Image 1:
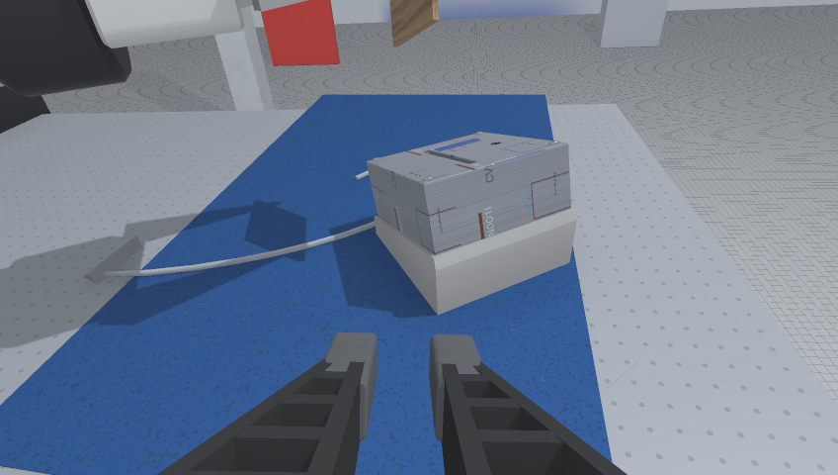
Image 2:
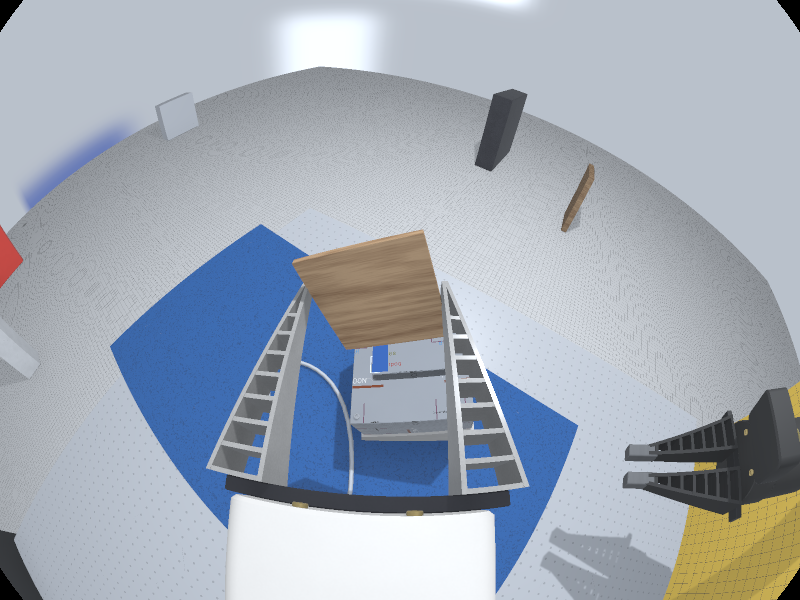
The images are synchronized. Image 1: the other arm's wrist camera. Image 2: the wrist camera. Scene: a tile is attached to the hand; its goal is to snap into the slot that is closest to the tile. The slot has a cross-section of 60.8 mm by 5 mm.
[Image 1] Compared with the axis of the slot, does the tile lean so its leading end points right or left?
left
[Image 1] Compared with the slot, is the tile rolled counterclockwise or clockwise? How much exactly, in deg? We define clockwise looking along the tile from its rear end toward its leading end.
clockwise, 1 degree
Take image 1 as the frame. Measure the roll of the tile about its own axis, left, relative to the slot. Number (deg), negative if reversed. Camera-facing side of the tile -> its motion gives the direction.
1
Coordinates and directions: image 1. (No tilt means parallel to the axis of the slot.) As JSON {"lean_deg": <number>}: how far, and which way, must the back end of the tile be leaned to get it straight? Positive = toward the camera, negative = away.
{"lean_deg": 10}
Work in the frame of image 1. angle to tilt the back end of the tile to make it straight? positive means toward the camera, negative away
+10°
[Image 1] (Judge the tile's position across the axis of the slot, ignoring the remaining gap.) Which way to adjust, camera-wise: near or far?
Far.
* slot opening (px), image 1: (447, 156)
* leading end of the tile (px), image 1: (413, 35)
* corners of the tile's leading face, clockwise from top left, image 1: (393, 47), (433, 20), (439, 20), (398, 47)
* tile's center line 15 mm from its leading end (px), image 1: (411, 5)
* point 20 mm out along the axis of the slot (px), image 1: (442, 122)
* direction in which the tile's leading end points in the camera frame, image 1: [0.07, 0.98, 0.21]
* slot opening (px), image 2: (412, 374)
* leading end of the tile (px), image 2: (395, 341)
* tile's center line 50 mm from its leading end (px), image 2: (364, 271)
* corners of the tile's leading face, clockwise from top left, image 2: (347, 345), (449, 331), (449, 336), (346, 350)
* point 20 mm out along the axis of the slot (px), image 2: (408, 363)
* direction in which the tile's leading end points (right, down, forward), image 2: [0.27, 0.70, 0.66]
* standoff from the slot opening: 68.9 mm
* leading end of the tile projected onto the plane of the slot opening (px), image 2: (411, 386)
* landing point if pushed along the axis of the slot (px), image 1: (433, 159)
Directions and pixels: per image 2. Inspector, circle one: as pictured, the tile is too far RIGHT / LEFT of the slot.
Left
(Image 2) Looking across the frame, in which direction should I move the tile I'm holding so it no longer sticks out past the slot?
To the right.
